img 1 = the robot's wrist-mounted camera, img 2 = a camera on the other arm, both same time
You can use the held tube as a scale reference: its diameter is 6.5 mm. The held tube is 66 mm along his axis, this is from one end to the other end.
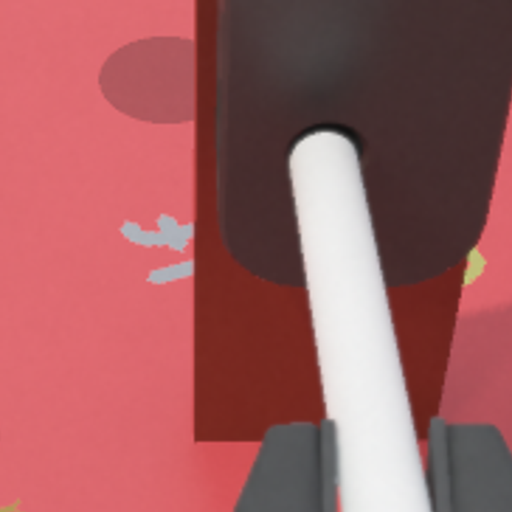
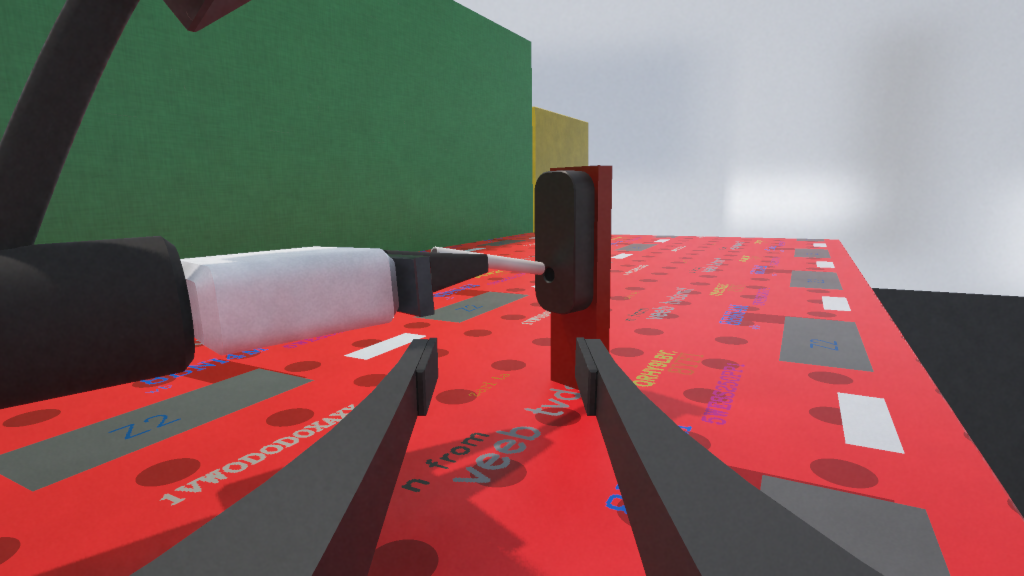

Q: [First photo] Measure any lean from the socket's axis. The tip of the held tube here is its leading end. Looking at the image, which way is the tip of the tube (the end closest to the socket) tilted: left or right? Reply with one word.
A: left

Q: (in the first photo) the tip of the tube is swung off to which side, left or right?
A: left

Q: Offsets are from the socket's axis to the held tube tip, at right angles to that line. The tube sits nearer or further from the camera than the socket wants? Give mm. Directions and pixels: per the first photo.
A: Nearer, 4 mm.

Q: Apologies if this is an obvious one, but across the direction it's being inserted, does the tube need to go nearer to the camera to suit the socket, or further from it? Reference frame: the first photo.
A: further

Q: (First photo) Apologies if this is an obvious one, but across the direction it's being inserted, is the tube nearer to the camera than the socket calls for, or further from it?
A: nearer

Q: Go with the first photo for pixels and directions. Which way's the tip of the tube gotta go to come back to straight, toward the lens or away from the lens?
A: Toward
